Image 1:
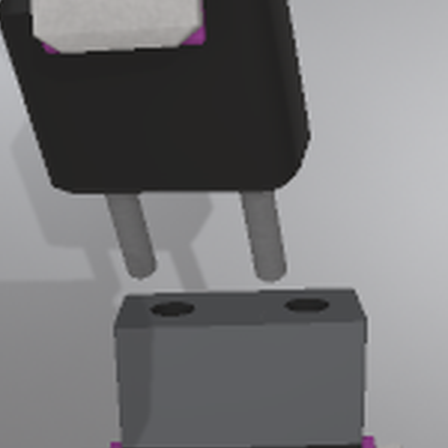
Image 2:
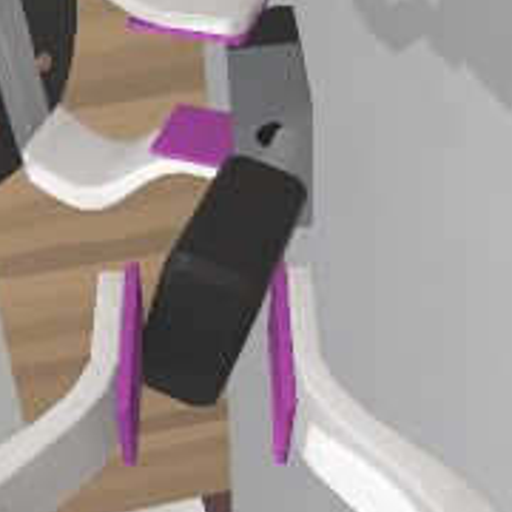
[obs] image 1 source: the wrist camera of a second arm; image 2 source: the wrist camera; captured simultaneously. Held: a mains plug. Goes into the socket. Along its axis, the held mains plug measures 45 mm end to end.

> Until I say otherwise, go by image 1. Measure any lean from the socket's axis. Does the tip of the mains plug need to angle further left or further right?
Further left
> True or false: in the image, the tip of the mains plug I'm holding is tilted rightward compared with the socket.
True
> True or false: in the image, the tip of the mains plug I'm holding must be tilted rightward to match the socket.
False
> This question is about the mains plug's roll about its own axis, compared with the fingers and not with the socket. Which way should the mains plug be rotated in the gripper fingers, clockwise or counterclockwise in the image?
Counterclockwise
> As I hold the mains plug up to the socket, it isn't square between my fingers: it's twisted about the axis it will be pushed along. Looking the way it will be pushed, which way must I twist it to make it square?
Counterclockwise
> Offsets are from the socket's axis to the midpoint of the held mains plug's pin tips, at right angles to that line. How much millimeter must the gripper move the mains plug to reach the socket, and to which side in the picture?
4.6 mm to the right
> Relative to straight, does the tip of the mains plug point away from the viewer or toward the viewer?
away
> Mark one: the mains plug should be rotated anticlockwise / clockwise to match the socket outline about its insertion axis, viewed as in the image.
anticlockwise
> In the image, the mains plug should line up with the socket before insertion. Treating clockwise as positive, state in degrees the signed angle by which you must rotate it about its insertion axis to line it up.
-17°
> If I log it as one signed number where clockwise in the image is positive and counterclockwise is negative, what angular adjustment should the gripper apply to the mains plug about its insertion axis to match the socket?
-17°
